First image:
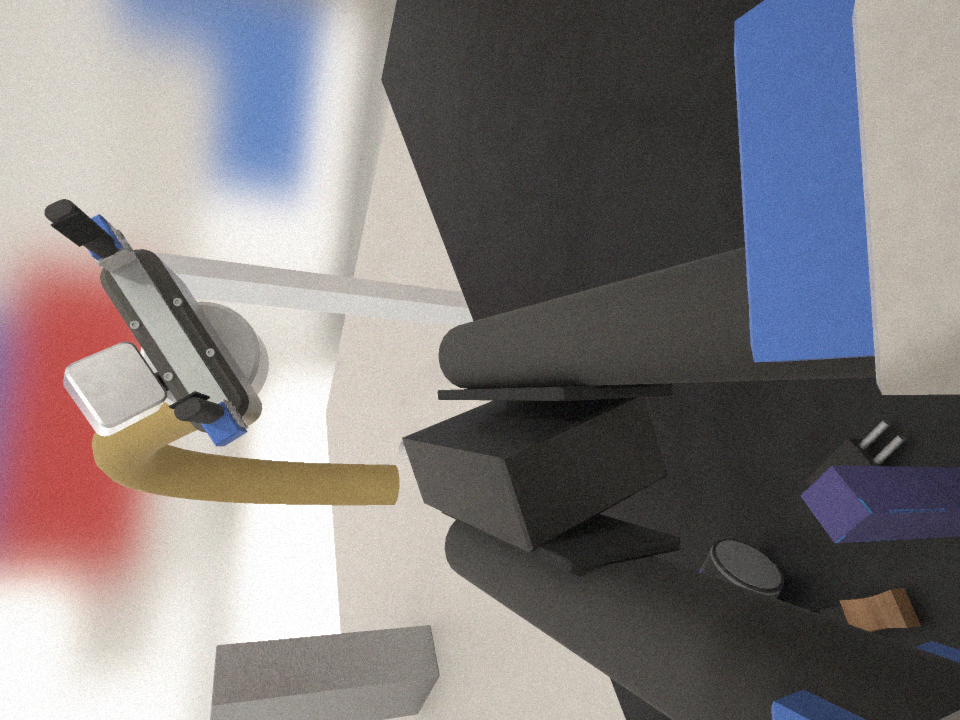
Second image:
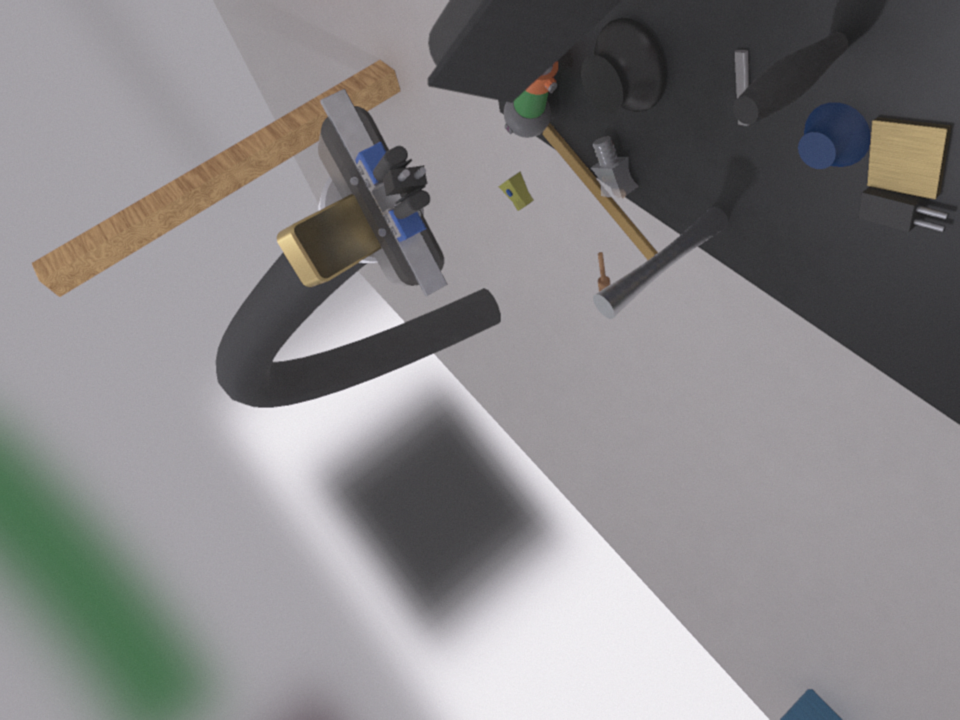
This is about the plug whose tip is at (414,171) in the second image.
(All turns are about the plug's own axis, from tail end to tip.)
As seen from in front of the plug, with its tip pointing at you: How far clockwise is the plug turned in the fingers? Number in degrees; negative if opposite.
18

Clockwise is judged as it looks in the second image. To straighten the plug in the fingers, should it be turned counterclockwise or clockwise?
counterclockwise

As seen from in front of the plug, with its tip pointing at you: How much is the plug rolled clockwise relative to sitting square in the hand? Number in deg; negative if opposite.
18

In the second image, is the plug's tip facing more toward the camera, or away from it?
toward

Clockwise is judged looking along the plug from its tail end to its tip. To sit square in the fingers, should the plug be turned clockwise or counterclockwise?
clockwise
